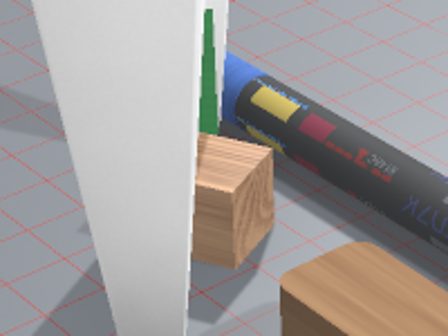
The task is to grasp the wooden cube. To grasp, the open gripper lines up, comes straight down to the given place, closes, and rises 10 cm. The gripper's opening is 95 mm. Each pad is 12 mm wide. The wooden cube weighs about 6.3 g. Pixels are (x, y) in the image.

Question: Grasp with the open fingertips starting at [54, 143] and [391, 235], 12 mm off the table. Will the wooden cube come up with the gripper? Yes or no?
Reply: Yes
